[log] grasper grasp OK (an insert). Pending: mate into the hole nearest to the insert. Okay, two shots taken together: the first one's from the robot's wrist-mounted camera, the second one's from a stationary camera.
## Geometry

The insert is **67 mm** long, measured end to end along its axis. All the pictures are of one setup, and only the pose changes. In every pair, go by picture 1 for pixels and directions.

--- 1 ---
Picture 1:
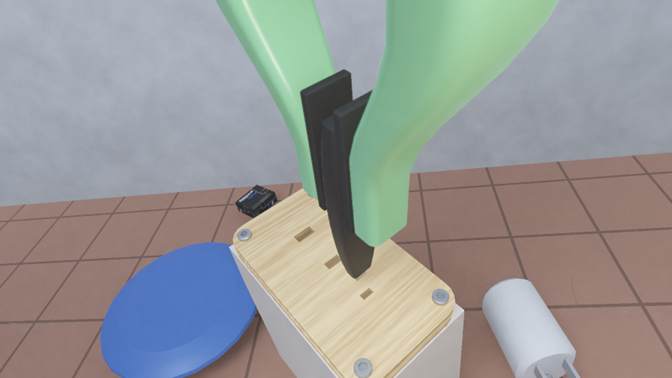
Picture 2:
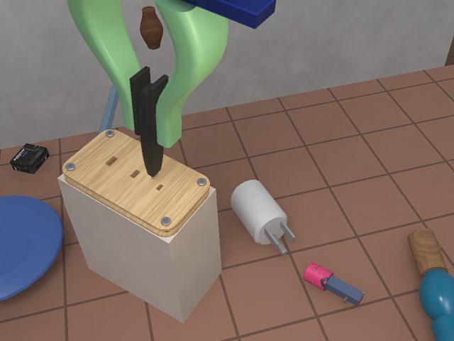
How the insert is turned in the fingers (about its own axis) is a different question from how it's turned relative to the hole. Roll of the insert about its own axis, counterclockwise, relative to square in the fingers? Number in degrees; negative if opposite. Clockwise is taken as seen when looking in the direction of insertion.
0
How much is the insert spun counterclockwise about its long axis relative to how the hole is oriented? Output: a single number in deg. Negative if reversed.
0
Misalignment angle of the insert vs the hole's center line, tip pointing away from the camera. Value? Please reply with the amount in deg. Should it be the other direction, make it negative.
6
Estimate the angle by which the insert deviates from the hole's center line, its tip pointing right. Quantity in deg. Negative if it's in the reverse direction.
1
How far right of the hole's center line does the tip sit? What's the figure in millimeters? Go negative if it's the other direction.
-1.8
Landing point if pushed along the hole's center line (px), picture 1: (360, 284)
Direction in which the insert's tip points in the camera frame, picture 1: [0.10, 0.63, 0.77]

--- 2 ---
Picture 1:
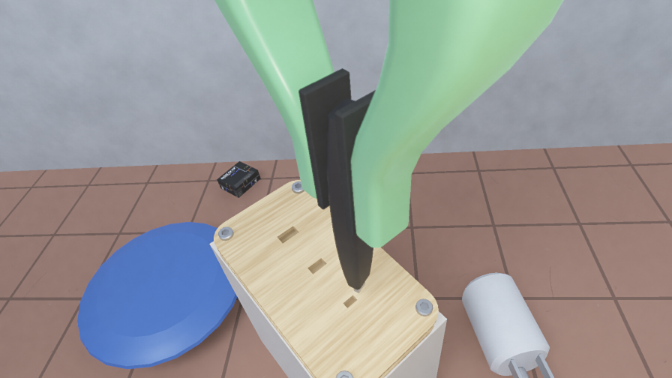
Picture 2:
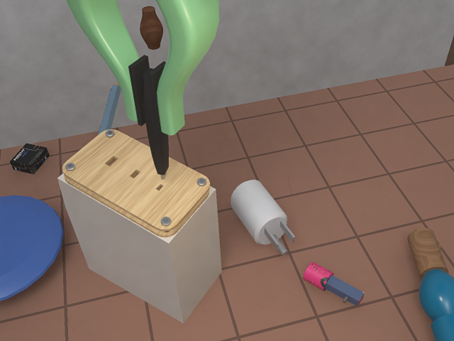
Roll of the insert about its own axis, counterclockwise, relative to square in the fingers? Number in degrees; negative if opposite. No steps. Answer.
18
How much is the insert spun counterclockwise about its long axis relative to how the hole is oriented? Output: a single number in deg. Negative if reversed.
18
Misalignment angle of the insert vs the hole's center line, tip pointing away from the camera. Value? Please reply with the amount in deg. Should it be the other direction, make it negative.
-5
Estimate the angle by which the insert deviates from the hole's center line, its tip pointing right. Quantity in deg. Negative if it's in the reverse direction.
3
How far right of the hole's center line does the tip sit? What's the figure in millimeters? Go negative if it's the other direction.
3.0
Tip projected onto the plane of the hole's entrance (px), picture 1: (359, 294)
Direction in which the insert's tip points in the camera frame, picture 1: [0.09, 0.71, 0.70]
